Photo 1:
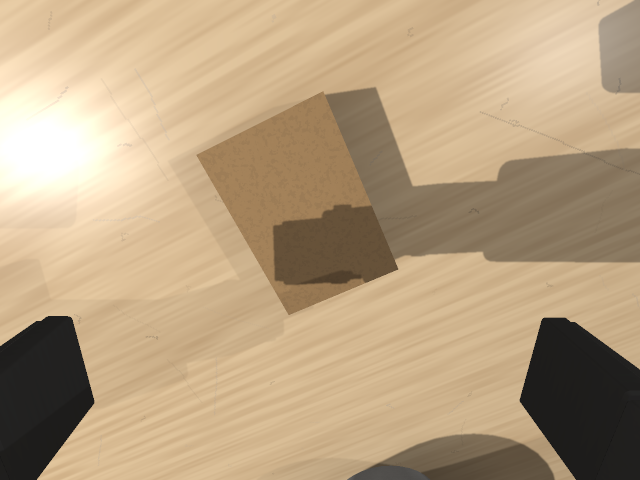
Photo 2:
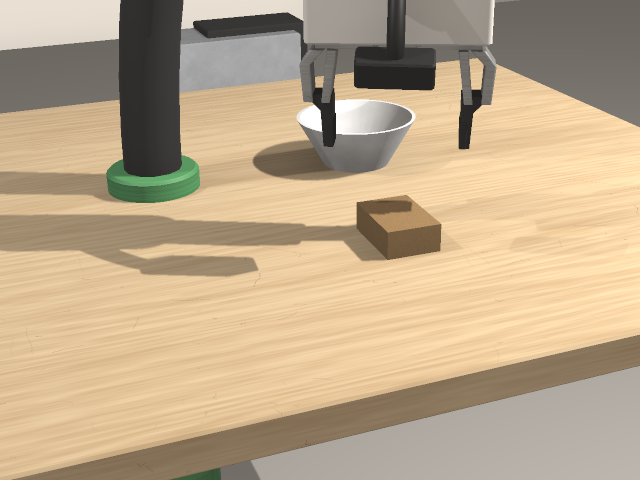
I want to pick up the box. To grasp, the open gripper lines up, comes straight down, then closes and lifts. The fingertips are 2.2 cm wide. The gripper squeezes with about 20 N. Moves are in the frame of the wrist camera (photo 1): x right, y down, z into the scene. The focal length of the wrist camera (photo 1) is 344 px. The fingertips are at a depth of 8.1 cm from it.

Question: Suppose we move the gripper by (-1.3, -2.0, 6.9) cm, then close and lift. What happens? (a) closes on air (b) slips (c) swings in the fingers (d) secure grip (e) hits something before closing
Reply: d
